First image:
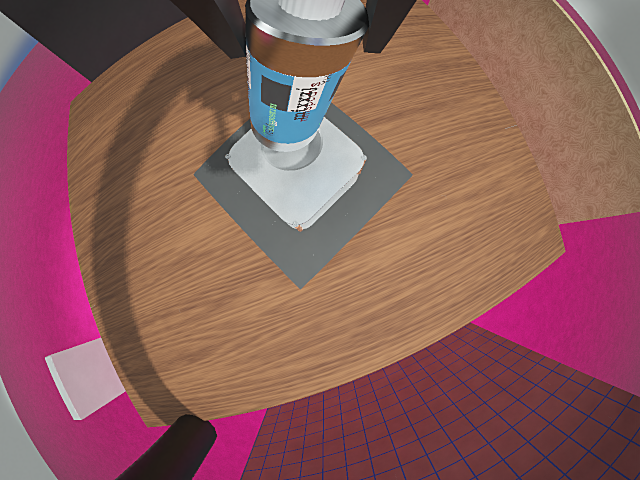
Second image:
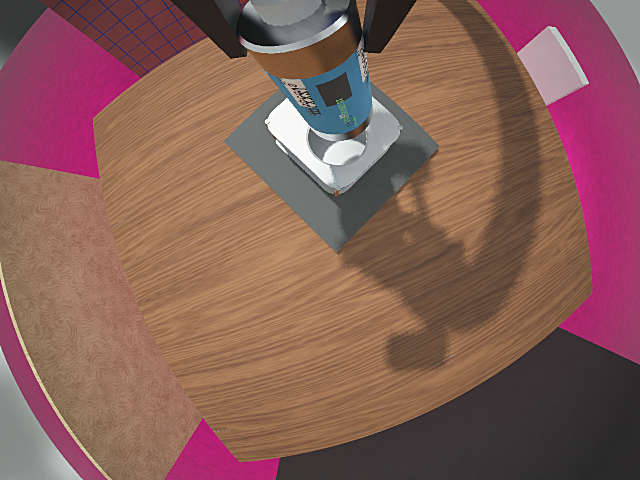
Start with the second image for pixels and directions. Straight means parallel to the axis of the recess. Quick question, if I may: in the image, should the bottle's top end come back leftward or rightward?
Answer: It should come back 13° rightward.
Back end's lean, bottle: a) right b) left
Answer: b
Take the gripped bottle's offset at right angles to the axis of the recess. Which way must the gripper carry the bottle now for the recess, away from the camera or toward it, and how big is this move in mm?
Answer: Toward the camera, 5 mm.
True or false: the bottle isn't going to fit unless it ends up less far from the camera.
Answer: True
